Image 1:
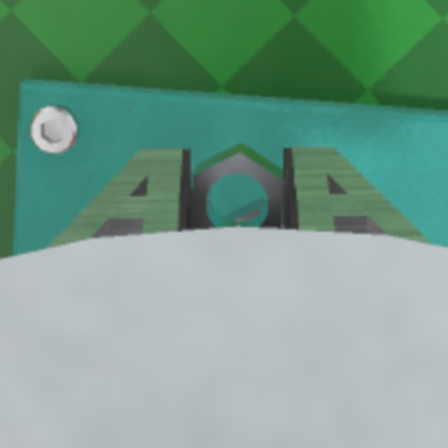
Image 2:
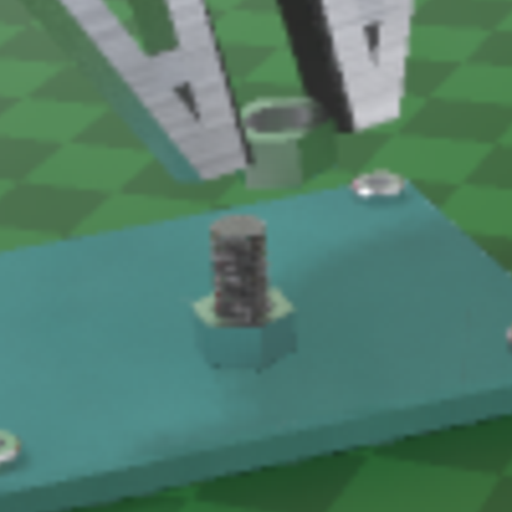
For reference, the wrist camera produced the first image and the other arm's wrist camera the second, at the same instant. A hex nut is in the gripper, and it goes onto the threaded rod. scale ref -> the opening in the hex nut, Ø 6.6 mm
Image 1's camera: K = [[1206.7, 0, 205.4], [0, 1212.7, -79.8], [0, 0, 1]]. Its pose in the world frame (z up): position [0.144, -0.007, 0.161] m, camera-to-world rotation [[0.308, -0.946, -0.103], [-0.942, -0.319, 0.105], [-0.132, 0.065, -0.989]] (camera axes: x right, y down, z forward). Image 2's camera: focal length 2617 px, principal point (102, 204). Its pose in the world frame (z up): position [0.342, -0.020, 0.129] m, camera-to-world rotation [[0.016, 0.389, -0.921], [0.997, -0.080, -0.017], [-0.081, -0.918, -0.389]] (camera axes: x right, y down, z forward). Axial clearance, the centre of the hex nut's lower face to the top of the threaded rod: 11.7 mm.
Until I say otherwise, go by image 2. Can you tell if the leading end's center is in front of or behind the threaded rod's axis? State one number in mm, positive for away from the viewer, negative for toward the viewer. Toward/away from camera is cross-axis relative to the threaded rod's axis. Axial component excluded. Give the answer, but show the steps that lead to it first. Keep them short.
Image 2: leading end at (283, 166), threaded rod at (237, 225)
Image 1: leading end at (239, 191), threaded rod at (249, 277)
Let g be the gap along the axis, d the offset away from image 2's camera, and s the offset to the right in image 2
s ≈ 5.0 mm
In image 2 it looks 5.5 mm out along the axis: 0.92 g + 0.4 d = 5.5
In image 1 it looks -8.4 mm out along the axis: 0.36 g + 0.93 d - 0.1 s = -8.4
Solving: g = 11.6 mm, d = -13.0 mm
Answer: -13.0

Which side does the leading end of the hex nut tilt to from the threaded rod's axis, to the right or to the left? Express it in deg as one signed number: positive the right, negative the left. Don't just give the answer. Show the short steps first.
Leading end at (283, 166)
10 mm back along its center line: (271, 73)
If it were straight, that would be at (277, 70)
The difference has a component of 5.7 px to the left
At about 10.35 px/mm, that's 5.7 / 10.35 = 0.6 mm
Its tail end leans asin(0.6 / 10) = 3° that way, so its leading end points to the right
Answer: 3

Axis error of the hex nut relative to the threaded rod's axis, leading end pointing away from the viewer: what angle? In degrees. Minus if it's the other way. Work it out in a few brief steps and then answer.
Leading end at (283, 166)
10 mm back along its center line: (271, 73)
If it were straight, that would be at (277, 70)
The difference has a component of 1.6 px toward the viewer
At about 3.59 px/mm, that's 1.6 / 3.59 = 0.4 mm
Its tail end leans asin(0.4 / 10) = 2° that way, so its leading end points away from the viewer
Answer: 2

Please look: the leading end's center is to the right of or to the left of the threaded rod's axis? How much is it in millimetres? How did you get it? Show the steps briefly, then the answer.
Leading end at (283, 166), threaded rod at (237, 225)
Gap along the axis ≈ 11.7 mm
Pushed straight on, it lands at (289, 273)
Its miss has a component of 48.9 px to the right
Scale that way ≈ 9.78 px/mm
Offset = 48.9 / 9.78 = 5.0 mm
Answer: 5.0 mm right
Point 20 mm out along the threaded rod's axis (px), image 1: (231, 346)
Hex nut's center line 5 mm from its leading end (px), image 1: (237, 204)
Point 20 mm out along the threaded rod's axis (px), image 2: (225, 45)
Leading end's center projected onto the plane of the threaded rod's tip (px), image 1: (249, 163)

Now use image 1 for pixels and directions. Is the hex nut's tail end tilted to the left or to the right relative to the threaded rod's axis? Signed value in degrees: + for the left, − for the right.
-3
